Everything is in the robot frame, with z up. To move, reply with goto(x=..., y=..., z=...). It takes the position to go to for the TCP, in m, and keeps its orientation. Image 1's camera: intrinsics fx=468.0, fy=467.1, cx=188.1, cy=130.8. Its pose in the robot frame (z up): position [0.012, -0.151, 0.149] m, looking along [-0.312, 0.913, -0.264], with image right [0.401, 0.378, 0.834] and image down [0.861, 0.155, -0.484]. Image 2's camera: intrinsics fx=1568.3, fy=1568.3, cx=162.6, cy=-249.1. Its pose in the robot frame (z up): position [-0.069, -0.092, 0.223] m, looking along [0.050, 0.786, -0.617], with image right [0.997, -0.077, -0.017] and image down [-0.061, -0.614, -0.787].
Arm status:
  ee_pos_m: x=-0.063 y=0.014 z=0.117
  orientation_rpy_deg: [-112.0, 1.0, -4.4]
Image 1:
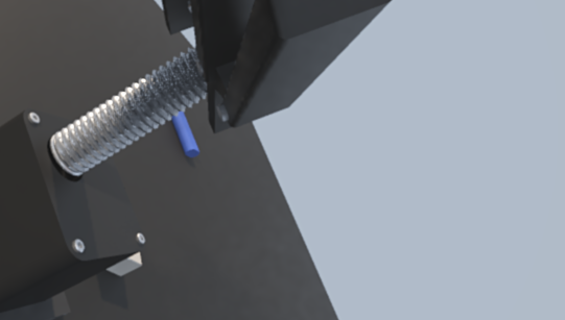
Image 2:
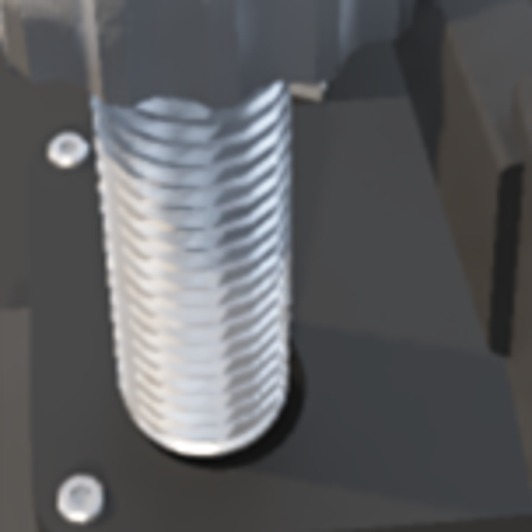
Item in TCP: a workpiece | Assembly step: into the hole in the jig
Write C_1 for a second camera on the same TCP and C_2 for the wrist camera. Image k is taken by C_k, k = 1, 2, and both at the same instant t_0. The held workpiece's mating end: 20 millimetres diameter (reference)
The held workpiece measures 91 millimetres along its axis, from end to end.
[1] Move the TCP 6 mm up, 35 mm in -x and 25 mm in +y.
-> goto(x=-0.098, y=0.039, z=0.123)
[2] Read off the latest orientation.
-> [-112.0, 1.0, -4.4]
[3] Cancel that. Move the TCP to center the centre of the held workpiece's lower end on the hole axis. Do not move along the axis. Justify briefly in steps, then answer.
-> Now at x=-0.063 y=0.014 z=0.117
Move by x=0.001 y=0.000 z=0.000
x: -0.063 + 0.001 = -0.062
y: 0.014 + 0.000 = 0.014
z: 0.117 + 0.000 = 0.117
Answer: goto(x=-0.062, y=0.014, z=0.117)
